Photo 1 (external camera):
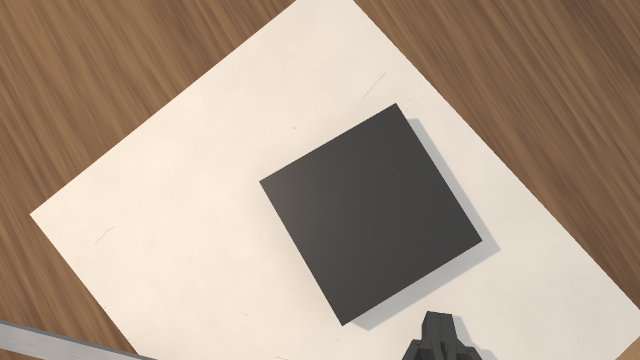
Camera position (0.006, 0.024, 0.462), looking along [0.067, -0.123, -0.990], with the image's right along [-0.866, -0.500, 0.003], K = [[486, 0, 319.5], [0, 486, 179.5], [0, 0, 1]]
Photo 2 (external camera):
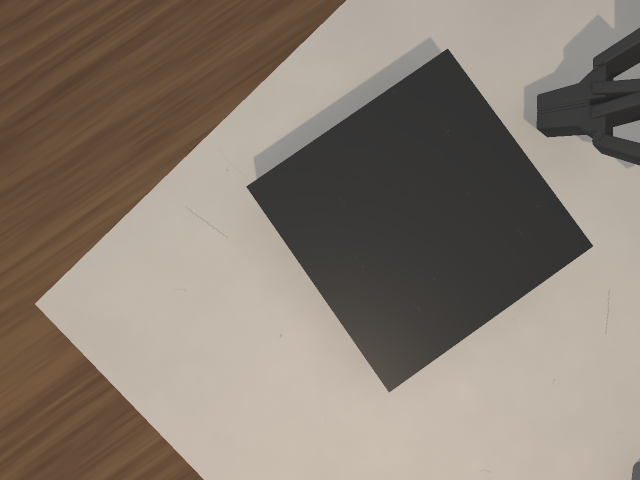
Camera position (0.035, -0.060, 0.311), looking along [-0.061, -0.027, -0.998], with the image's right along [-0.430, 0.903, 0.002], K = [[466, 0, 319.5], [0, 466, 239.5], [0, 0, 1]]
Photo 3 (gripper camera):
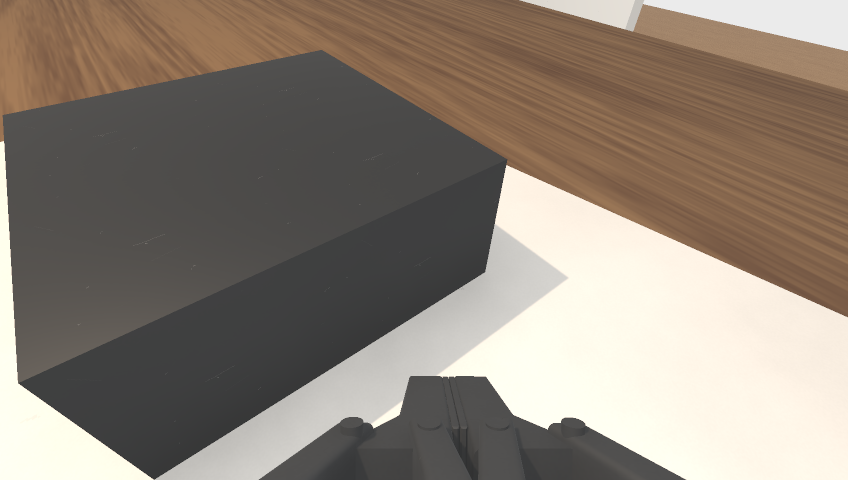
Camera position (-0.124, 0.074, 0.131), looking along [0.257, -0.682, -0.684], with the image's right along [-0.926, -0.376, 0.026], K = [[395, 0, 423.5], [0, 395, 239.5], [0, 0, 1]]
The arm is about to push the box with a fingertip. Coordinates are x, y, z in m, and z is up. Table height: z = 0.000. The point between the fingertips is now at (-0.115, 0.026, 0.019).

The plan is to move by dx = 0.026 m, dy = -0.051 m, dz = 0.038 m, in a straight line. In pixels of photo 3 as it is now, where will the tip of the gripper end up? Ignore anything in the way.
(432, 186)

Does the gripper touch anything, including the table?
Yes

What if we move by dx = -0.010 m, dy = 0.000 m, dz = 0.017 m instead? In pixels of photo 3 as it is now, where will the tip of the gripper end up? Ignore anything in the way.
(492, 402)

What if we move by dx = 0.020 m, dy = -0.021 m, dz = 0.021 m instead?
(412, 293)

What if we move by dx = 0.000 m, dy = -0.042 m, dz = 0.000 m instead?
(487, 305)
